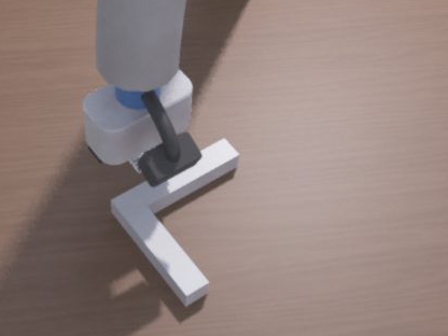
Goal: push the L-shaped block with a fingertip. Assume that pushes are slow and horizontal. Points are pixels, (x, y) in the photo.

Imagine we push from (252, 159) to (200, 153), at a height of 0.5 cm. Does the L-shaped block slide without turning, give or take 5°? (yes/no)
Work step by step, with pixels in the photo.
In the photo, it goes mostly left.
The center of mass is at (171, 212).
The push's line passes above the center of mass.
Pushing left, above the center of mass, turns it counterclockwise.
Answer: no
